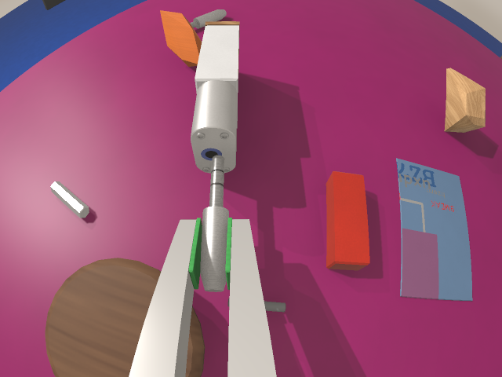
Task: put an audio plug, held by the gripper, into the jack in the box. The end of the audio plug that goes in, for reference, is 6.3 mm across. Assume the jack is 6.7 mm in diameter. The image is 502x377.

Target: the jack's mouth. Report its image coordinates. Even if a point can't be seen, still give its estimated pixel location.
[211, 154]

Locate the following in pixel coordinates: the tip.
[218, 157]

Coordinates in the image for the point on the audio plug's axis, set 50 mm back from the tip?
[214, 254]

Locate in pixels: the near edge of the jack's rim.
[211, 150]

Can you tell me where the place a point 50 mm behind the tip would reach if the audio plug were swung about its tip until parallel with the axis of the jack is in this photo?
[214, 254]

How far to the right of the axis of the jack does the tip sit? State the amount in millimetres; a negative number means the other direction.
3.6

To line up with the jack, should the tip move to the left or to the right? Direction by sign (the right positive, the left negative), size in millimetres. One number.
-3.6
